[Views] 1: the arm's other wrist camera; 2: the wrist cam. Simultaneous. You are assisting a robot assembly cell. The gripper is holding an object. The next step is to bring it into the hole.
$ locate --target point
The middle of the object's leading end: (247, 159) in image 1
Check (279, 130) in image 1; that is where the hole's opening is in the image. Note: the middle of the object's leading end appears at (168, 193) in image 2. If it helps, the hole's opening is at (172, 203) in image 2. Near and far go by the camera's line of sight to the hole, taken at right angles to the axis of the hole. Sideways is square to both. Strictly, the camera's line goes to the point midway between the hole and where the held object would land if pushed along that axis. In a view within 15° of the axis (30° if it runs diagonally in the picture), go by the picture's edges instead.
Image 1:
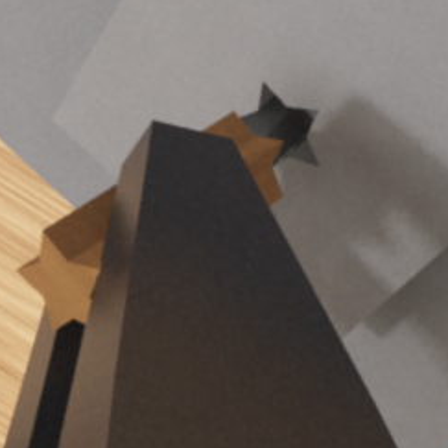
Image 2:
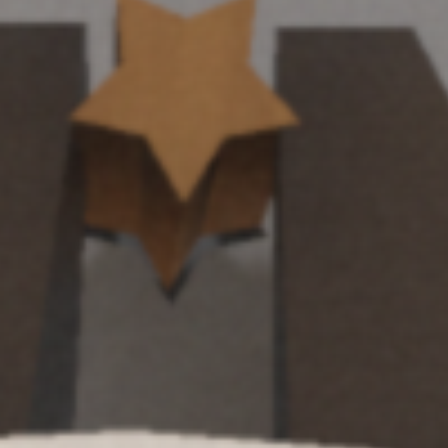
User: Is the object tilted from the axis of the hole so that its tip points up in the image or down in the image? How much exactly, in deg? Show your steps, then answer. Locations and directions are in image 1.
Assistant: Tip at (247, 159)
30 mm back along its center line: (74, 279)
If it were straight, that would be at (92, 309)
The difference has a component of 33.8 px up in the image
At about 10.88 px/mm, that's 33.8 / 10.88 = 3.1 mm
Its back end leans asin(3.1 / 30) = 6° that way, so its tip points down in the image
=> down, 6°

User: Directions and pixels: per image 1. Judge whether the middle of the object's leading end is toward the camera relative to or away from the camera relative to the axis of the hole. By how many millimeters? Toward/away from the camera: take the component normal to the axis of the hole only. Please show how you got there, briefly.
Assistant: Tip at (247, 159), hole at (279, 130)
Gap along the axis ≈ 7.4 mm
Pushed straight in, it lands at (278, 129)
Its miss has a component of 0.6 px away from the camera
Scale that way ≈ 6.73 px/mm
Offset = 0.6 / 6.73 = 0.1 mm
=> away, 0.1 mm
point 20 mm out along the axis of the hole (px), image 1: (190, 216)
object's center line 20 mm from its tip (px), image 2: (178, 129)
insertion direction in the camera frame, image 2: [0.01, 0.12, 0.99]
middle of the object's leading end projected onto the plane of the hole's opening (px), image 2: (171, 201)

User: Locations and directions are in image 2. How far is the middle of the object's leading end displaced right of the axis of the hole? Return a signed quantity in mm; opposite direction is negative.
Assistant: -0.1

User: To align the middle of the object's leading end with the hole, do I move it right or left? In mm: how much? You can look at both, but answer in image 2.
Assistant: right, 0.1 mm
